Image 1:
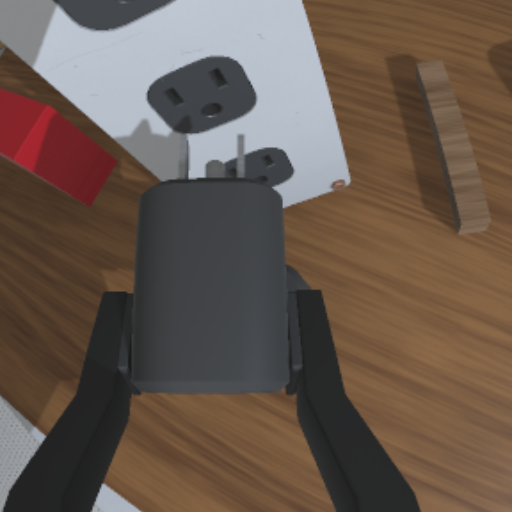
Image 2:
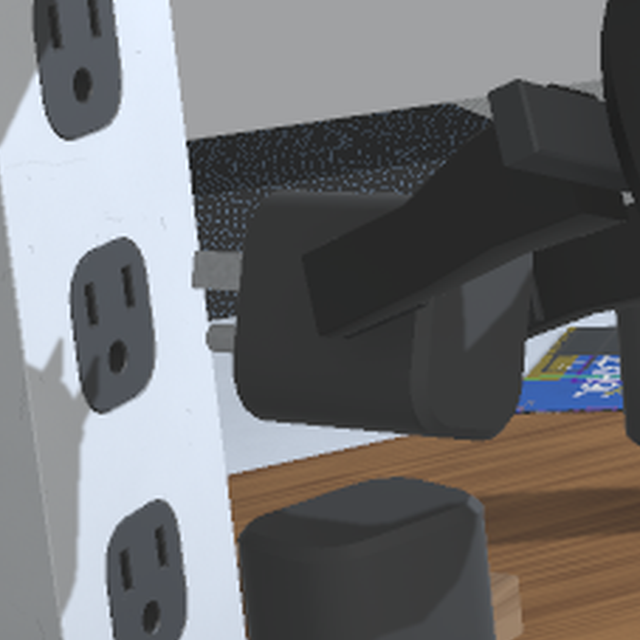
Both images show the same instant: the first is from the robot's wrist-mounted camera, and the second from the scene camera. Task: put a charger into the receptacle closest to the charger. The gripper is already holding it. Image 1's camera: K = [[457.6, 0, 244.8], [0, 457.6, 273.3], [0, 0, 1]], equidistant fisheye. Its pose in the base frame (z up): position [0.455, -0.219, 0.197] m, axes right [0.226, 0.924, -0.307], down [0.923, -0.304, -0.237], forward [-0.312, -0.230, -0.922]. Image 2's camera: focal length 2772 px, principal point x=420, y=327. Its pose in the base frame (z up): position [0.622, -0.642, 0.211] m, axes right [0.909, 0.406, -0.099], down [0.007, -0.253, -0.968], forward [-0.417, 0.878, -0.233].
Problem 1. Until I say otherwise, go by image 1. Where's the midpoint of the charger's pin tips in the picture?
x=213, y=151
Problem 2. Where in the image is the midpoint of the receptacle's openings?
x=203, y=98
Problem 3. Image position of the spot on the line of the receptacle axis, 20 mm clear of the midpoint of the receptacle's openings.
x=218, y=158
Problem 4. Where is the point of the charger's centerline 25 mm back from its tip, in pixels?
x=212, y=251
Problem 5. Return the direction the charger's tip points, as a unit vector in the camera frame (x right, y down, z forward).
[-0.02, -0.96, 0.26]
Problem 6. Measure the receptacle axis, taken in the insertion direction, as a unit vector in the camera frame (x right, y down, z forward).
[-0.23, -0.92, 0.31]
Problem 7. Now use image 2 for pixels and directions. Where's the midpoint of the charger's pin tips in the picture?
x=216, y=303
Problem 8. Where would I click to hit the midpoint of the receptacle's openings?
x=114, y=325
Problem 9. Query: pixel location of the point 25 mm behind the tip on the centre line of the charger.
x=330, y=310
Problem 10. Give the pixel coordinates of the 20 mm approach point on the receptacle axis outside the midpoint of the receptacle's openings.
x=215, y=326
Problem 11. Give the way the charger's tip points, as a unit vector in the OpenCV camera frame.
[-0.80, -0.05, 0.60]
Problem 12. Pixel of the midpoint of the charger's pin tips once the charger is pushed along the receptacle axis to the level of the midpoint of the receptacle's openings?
x=112, y=302
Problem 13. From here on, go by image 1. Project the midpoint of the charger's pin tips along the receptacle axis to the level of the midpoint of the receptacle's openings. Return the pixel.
x=198, y=90
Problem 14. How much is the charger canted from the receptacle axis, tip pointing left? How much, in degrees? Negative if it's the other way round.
-12
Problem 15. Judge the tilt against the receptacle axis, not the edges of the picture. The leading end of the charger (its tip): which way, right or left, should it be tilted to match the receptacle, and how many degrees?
Left, 12°
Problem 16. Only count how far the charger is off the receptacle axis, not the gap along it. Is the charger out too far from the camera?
No
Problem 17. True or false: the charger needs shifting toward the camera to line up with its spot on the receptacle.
False
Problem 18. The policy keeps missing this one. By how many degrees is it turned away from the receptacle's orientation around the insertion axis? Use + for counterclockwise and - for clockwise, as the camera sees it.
-19°
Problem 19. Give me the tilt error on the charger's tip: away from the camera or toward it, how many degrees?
Toward the camera, 3°
